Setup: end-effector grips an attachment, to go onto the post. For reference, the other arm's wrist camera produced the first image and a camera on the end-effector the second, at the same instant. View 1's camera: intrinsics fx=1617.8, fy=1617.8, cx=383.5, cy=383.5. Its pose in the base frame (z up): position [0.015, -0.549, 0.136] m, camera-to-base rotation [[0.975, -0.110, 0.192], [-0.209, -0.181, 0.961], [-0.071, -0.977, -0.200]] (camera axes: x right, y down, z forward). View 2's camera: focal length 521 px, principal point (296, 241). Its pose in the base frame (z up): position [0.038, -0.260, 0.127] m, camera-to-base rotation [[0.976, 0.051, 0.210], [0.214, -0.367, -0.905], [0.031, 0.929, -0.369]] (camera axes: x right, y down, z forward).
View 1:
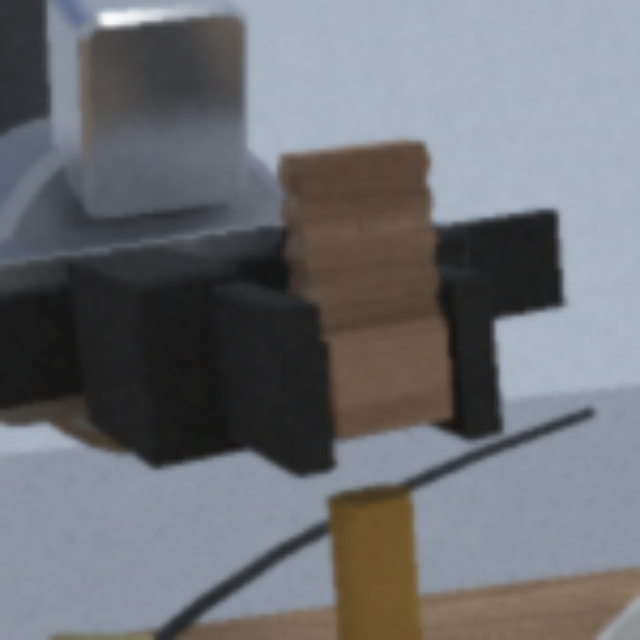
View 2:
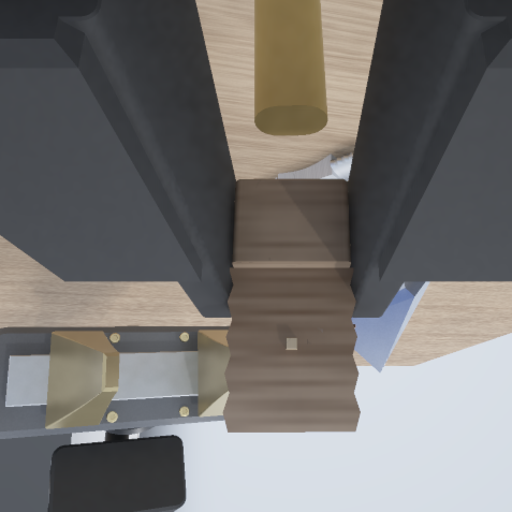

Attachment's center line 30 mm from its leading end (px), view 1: (356, 201)
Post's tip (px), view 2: (291, 121)

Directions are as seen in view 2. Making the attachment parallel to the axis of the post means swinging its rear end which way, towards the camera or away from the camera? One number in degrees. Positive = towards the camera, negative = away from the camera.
1.9

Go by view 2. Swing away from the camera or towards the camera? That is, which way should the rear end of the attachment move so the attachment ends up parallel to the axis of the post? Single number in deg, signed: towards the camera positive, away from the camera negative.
1.9
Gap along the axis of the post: 11.7 mm
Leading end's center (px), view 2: (291, 196)
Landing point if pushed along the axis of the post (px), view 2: (290, 137)
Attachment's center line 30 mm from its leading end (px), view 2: (291, 380)
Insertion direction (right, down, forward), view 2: [-0.03, -0.93, 0.37]

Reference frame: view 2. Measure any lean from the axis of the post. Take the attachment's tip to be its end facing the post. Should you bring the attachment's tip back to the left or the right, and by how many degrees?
The left, 1.6°
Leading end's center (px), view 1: (375, 420)

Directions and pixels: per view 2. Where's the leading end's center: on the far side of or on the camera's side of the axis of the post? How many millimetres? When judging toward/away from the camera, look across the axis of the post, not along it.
Far side, 4.8 mm
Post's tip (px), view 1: (369, 494)

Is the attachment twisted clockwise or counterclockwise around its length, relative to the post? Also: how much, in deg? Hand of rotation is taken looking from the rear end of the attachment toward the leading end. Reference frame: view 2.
0.0 deg
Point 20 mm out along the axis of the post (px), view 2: (294, 231)
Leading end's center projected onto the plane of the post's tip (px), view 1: (381, 502)

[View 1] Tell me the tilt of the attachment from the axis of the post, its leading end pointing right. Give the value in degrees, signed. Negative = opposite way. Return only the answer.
0.7

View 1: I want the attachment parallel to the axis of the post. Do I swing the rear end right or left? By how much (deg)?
Right, 0.7 deg
